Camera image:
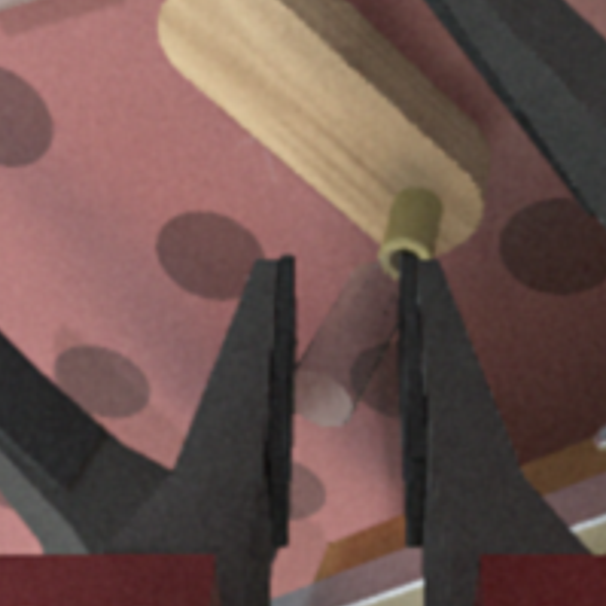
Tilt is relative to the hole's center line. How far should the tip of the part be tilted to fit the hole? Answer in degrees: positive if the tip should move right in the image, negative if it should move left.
-11°
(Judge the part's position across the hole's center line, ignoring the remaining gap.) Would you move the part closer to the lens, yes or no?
No
